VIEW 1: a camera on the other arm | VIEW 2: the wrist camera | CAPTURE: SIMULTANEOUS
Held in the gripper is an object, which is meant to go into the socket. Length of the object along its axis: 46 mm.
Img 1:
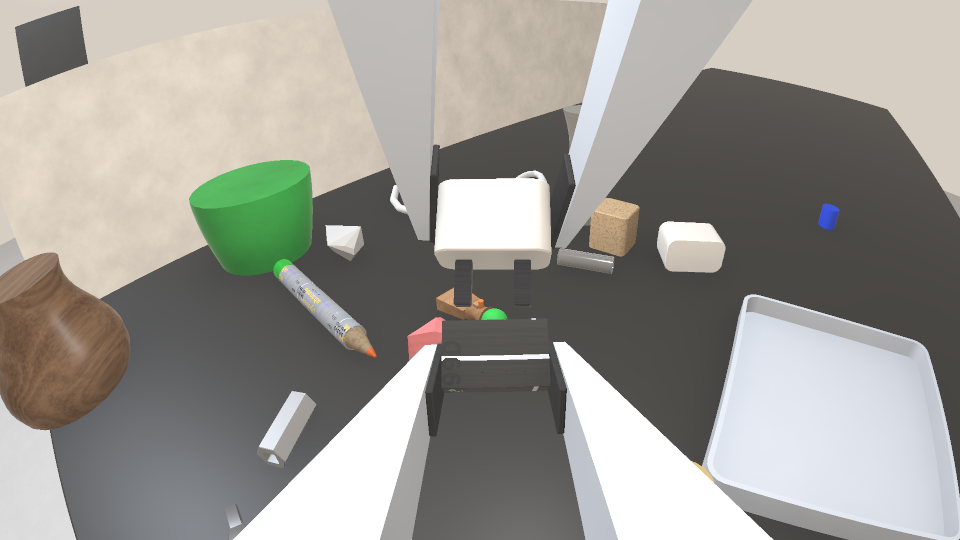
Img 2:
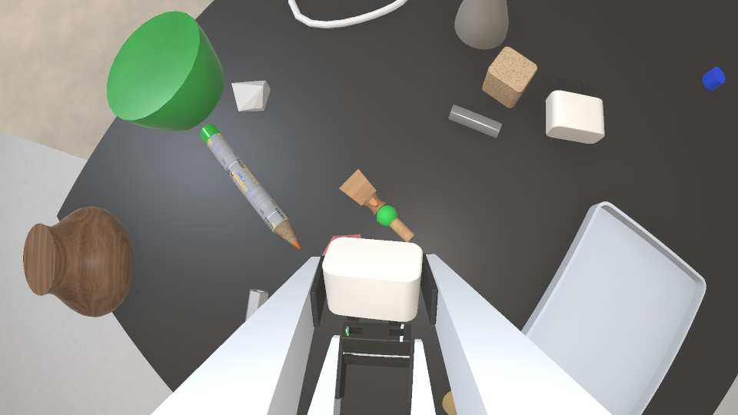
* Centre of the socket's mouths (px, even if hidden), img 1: (494, 323)
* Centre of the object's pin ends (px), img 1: (492, 306)
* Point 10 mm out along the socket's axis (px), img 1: (494, 297)
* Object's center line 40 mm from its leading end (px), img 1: (494, 206)
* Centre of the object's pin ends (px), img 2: (374, 321)
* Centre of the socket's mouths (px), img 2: (376, 331)
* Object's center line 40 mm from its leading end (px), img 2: (373, 266)
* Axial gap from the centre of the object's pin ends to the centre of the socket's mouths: 7 mm
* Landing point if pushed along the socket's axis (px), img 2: (375, 329)
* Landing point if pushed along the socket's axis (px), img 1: (492, 324)
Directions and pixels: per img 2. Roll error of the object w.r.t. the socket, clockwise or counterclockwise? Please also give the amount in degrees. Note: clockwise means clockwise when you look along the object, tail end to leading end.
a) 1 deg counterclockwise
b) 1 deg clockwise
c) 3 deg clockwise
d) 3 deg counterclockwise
c
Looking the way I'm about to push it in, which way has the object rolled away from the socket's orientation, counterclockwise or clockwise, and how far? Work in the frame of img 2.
Clockwise, 3°.
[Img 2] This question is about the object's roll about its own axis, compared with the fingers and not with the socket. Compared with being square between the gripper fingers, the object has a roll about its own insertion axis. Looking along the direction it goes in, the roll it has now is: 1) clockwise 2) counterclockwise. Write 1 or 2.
1
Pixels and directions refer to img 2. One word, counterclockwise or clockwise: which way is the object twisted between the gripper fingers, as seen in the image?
clockwise
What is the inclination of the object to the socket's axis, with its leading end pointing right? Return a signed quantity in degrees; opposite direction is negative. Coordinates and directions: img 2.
-2
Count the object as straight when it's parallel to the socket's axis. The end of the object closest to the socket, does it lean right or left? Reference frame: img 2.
It leans left.
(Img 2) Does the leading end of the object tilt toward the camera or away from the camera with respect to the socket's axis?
Away
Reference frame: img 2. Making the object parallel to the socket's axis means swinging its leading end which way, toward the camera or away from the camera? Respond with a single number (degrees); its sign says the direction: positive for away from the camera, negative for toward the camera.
-6
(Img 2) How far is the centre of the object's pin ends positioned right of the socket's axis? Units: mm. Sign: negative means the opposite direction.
-1
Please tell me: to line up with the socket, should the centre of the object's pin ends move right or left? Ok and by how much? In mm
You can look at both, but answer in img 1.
Right, 1 mm
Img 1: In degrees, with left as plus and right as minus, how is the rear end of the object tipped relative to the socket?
-2°
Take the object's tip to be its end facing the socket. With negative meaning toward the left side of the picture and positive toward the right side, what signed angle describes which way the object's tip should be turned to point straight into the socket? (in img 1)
+2°
